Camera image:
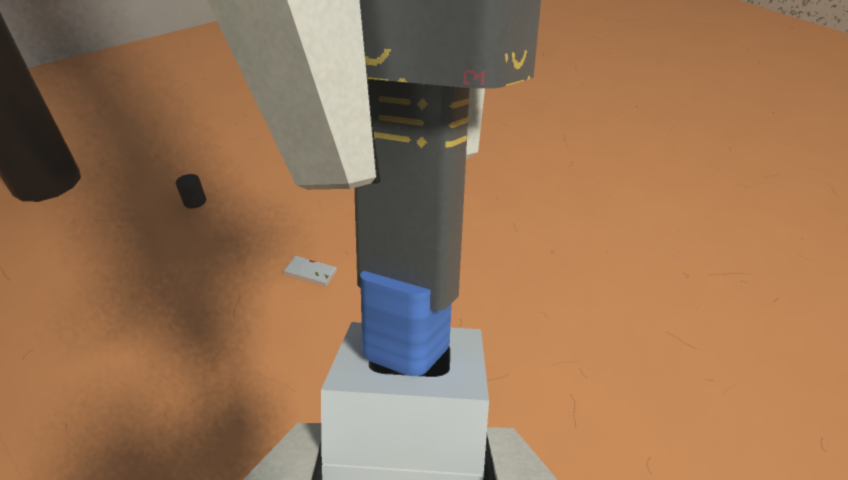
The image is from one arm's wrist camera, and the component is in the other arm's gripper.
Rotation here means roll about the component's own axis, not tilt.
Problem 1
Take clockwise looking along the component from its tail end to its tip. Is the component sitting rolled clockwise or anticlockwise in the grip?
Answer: Anticlockwise

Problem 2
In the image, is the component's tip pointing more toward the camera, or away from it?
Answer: Away
